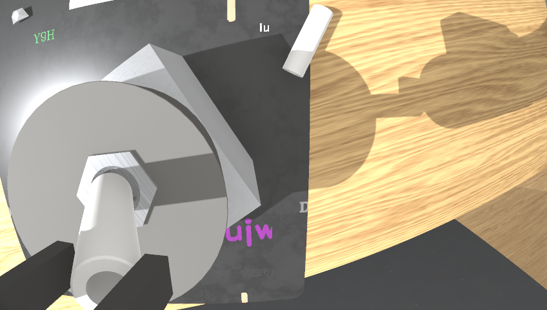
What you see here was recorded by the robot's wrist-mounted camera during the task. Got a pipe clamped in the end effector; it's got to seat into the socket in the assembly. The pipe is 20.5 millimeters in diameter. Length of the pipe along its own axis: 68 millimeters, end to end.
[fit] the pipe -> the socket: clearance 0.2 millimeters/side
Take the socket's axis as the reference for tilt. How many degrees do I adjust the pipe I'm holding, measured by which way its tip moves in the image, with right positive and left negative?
15°
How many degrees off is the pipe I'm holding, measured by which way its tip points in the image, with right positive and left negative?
-15°
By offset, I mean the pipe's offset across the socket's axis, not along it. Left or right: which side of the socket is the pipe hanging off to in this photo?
left
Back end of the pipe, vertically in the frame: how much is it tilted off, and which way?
4°, down
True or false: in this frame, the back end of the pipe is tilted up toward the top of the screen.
False
